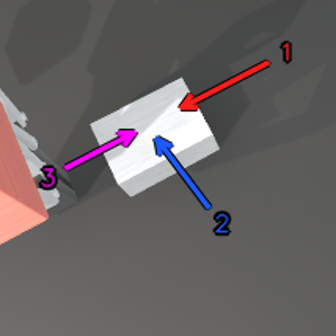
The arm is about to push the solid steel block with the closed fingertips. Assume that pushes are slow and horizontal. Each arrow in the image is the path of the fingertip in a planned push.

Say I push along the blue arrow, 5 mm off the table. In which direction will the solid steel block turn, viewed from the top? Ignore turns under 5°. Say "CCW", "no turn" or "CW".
no turn
